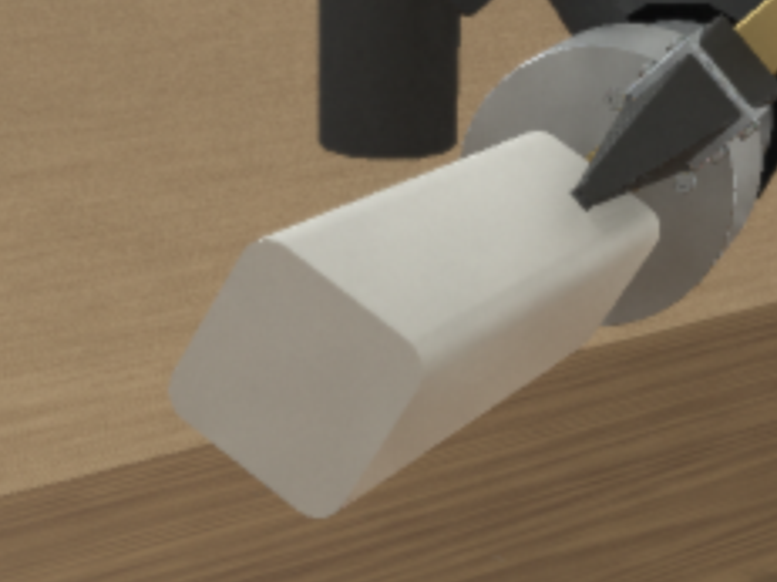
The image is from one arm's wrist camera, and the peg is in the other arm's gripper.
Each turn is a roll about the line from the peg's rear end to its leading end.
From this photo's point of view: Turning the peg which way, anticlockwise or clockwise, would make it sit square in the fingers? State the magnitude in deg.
clockwise, 15°
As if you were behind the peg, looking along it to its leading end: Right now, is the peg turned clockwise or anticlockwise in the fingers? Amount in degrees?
clockwise, 15°
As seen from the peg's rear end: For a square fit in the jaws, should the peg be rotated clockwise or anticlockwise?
anticlockwise
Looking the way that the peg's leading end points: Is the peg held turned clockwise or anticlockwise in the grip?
clockwise
